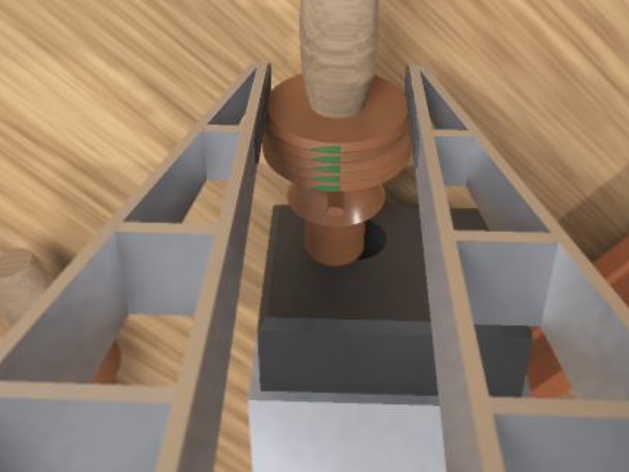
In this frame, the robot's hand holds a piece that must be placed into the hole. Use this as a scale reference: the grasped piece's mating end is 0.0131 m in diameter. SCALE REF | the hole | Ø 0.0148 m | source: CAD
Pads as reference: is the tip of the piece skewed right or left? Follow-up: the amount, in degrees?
0 degrees
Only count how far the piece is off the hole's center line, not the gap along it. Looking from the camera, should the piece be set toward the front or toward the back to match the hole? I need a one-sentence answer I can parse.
It should be set toward the back.
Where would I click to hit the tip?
(334, 246)
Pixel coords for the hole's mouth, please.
(354, 237)
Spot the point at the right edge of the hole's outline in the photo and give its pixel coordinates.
(386, 238)
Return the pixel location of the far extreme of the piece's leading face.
(335, 228)
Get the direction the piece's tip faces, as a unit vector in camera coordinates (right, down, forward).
[0.00, 0.86, 0.51]
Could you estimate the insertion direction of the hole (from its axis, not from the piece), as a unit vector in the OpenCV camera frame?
[0.00, 0.86, 0.51]
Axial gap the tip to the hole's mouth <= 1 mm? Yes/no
Yes
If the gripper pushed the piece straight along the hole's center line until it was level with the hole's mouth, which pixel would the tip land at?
(334, 247)
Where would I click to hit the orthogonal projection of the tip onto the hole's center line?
(354, 237)
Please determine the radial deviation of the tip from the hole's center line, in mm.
5.8 mm
